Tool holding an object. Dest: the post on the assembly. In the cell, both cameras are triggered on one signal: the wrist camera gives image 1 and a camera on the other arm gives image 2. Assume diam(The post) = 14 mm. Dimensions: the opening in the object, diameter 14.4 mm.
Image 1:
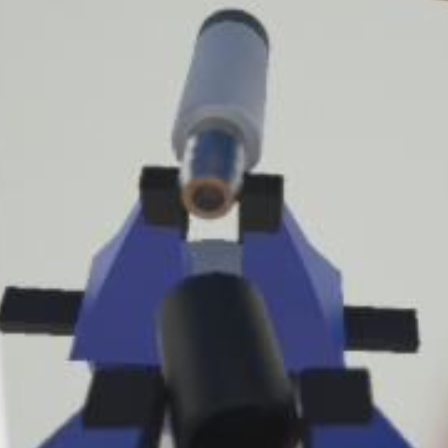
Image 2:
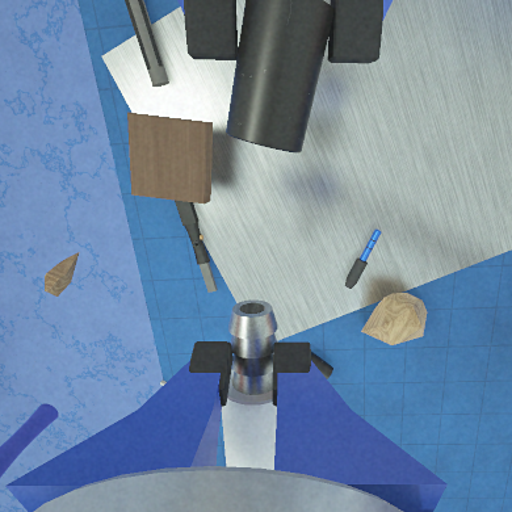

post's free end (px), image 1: (208, 198)
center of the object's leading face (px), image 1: (210, 314)
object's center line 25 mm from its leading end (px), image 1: (236, 426)
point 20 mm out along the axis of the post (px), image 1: (199, 252)
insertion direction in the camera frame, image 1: [-0.03, -0.62, 0.78]
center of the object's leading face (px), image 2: (263, 142)
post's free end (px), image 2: (252, 308)
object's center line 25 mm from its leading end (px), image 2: (288, 14)
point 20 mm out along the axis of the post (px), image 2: (249, 236)
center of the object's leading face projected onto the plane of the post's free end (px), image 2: (267, 303)
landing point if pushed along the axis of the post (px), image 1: (227, 187)
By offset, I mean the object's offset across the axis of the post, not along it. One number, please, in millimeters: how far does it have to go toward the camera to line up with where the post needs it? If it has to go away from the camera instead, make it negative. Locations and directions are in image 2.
+2.6 mm
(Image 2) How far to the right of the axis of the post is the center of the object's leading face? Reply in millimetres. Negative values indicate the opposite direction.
4.1
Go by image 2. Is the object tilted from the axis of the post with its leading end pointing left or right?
left
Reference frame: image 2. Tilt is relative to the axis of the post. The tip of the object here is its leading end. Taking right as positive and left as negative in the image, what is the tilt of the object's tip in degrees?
-13°
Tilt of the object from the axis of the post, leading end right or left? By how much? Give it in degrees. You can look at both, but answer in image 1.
left, 13 deg
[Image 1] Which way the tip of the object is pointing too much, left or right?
It points too much to the left.
